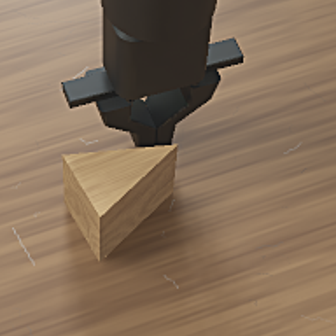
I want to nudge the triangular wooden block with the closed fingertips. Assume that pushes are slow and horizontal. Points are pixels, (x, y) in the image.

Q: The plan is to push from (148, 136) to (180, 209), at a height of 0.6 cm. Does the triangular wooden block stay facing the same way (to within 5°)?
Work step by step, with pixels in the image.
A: In the image, it goes mostly down.
The center of mass is at (113, 195). Projected to the push's height, it's at (112, 212).
The push's line passes right of the center of mass.
Pushing down, right of the center of mass, turns it clockwise.
Answer: No.
